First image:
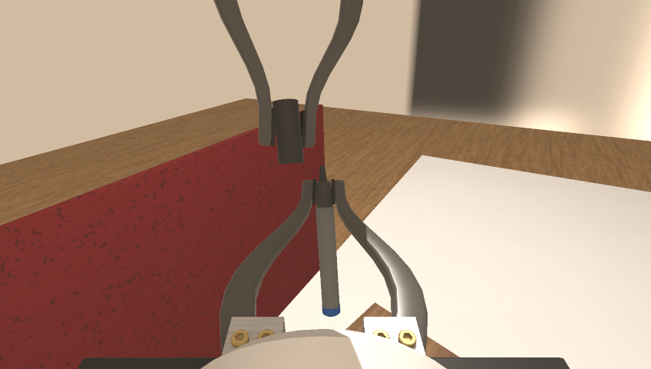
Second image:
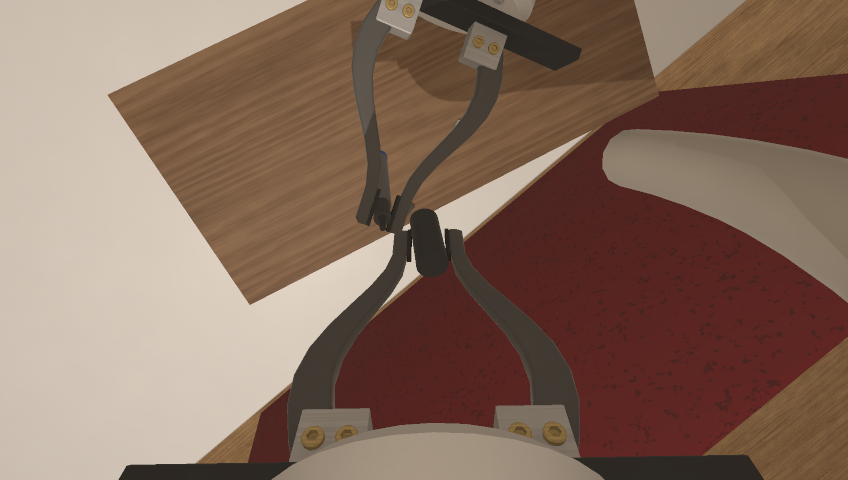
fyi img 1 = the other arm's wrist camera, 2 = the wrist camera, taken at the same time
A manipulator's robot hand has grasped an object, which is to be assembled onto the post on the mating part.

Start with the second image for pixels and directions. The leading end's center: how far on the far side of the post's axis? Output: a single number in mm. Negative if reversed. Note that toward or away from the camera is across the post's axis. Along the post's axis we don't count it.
-3.3

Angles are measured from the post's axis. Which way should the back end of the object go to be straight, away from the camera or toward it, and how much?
Toward the camera, 4 degrees.

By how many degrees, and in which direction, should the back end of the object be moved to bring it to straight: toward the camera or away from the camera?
4°, toward the camera

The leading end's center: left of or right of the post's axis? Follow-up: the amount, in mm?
18.9 mm right

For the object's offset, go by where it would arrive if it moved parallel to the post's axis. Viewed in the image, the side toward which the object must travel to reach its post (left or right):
Left
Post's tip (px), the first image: (322, 165)
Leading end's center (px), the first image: (291, 163)
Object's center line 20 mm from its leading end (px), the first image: (287, 123)
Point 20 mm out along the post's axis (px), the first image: (319, 127)
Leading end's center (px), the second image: (423, 220)
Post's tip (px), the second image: (382, 228)
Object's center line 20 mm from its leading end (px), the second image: (429, 247)
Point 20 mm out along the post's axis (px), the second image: (384, 253)
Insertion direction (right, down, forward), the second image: [-0.10, -0.54, 0.84]
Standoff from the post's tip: 2.8 mm
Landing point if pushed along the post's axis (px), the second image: (423, 216)
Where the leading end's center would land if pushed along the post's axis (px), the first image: (291, 169)
